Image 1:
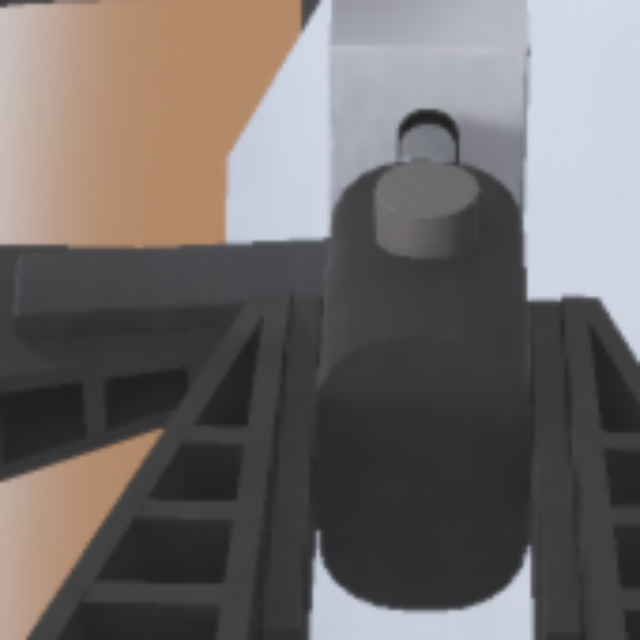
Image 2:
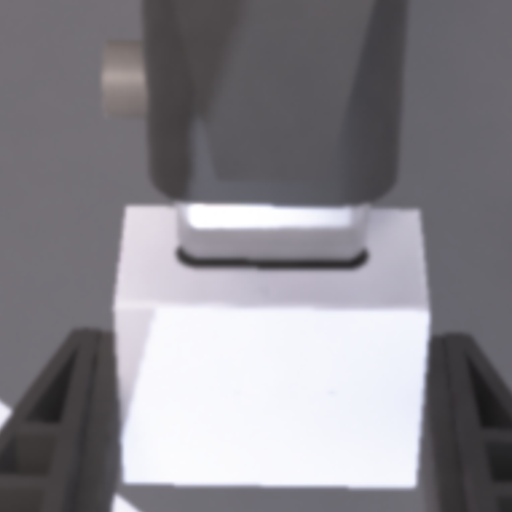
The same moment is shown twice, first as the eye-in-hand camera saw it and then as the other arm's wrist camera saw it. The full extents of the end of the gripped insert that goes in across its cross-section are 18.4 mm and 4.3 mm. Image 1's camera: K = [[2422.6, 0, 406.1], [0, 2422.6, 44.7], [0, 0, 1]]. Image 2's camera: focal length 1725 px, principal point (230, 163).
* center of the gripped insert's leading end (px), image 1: (427, 219)
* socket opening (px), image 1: (427, 211)
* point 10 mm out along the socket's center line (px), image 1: (426, 284)
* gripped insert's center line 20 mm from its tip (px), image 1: (425, 373)
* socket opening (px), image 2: (272, 254)
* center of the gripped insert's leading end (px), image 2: (272, 245)
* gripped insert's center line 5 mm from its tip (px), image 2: (272, 204)
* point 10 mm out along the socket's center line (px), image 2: (272, 171)
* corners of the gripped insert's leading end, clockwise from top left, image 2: (184, 230), (360, 233), (361, 259), (182, 257)
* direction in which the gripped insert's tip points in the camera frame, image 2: [0.01, 0.81, 0.59]
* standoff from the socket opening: 0.1 cm
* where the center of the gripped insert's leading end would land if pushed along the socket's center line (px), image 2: (272, 254)
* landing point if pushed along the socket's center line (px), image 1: (427, 211)
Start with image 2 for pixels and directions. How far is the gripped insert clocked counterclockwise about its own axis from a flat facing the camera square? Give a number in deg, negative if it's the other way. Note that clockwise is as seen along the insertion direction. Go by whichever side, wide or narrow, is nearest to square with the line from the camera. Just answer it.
0
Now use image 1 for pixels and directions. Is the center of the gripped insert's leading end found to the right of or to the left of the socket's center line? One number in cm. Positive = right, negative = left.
0.0
